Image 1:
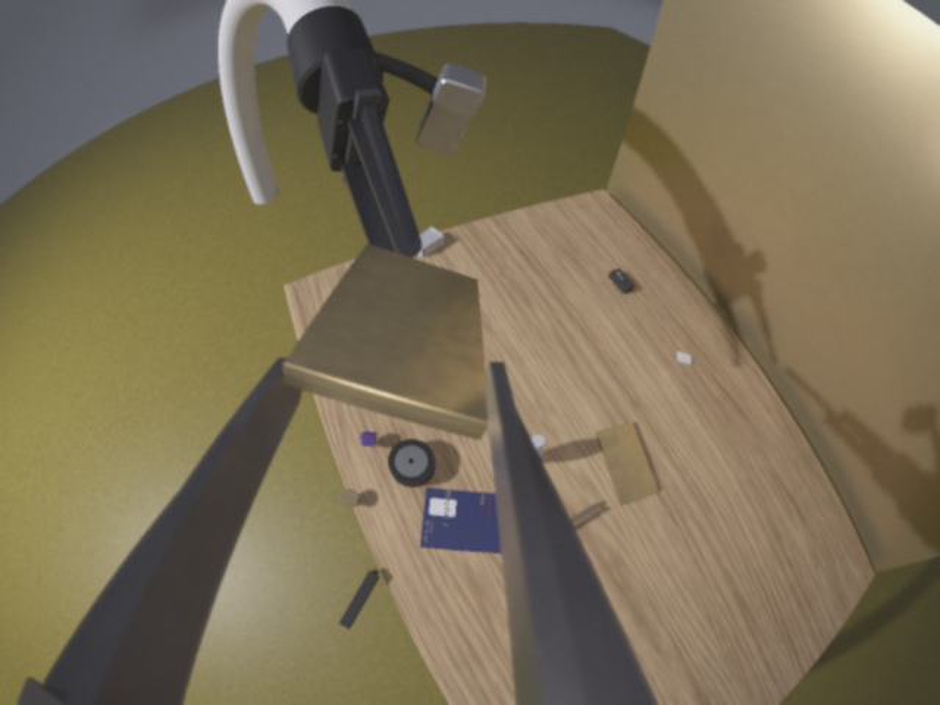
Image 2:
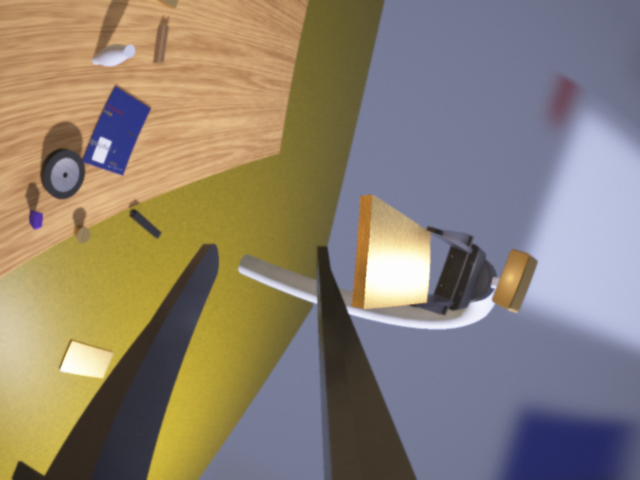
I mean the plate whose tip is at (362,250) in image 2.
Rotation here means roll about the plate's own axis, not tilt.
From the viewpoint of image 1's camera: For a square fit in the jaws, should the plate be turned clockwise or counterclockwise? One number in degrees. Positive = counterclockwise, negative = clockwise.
18
